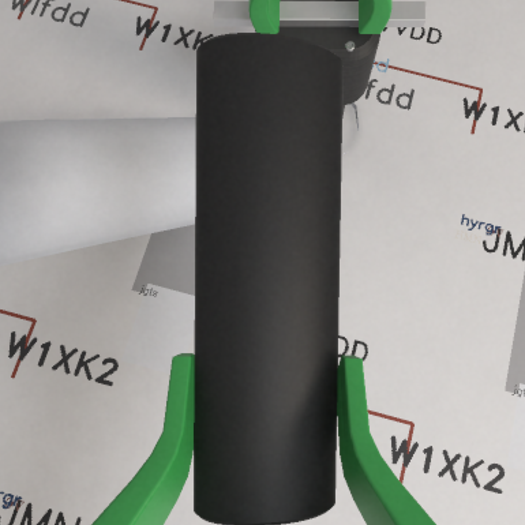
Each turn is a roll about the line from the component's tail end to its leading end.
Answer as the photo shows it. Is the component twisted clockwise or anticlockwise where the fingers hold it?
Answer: clockwise
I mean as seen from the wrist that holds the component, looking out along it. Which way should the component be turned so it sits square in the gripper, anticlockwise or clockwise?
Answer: anticlockwise
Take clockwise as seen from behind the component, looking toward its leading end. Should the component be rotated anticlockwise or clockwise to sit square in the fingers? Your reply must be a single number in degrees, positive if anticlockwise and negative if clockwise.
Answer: 11.5
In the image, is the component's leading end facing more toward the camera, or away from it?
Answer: away
